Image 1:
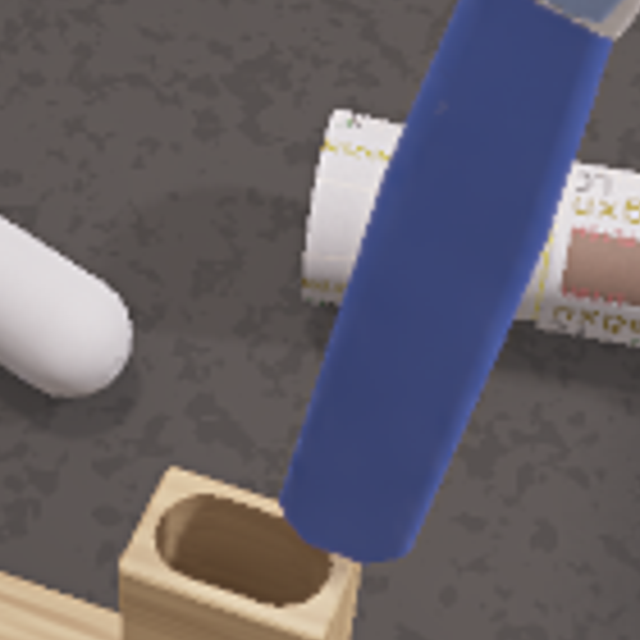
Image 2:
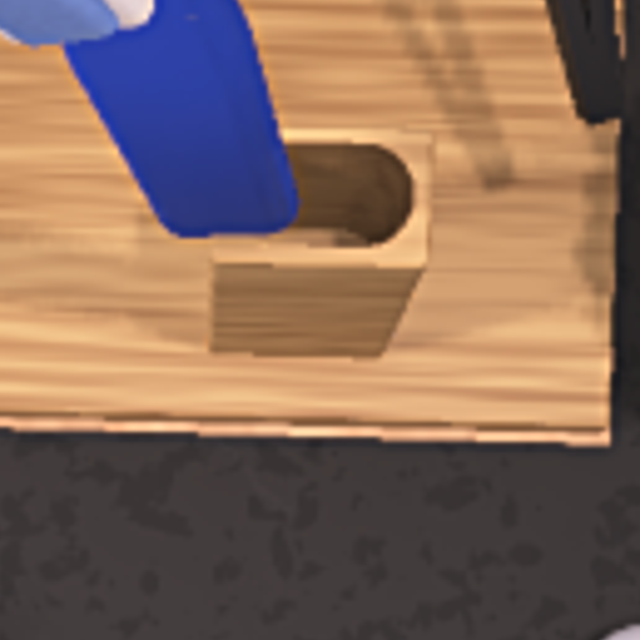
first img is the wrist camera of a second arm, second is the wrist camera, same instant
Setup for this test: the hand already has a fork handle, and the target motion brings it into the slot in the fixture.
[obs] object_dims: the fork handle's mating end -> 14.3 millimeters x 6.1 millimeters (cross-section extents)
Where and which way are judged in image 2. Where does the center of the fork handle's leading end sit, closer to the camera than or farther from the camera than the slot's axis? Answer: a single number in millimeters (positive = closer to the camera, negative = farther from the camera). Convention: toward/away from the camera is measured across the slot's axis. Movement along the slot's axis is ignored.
4.3

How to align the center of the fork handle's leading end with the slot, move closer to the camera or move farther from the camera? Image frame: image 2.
Farther
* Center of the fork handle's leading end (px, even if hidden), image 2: (231, 215)
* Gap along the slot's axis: 2.7 mm

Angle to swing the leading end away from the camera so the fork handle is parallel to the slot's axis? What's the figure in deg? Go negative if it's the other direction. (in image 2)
-1
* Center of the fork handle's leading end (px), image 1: (338, 539)

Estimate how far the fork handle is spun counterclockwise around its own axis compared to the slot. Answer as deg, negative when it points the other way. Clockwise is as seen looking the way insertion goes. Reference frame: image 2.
2
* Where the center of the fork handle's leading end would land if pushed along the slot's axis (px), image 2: (231, 222)
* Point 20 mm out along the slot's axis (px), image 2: (336, 134)
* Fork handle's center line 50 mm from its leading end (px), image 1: (459, 222)
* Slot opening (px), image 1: (243, 549)
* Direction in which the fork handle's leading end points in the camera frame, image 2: [0.17, 0.00, 0.99]
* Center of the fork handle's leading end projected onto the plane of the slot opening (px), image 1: (337, 554)
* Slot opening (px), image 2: (322, 194)
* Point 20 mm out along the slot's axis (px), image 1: (249, 433)
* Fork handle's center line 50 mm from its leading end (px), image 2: (160, 48)

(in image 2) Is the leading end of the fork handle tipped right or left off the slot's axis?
Right

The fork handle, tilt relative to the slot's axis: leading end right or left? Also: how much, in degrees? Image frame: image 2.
Right, 7 degrees
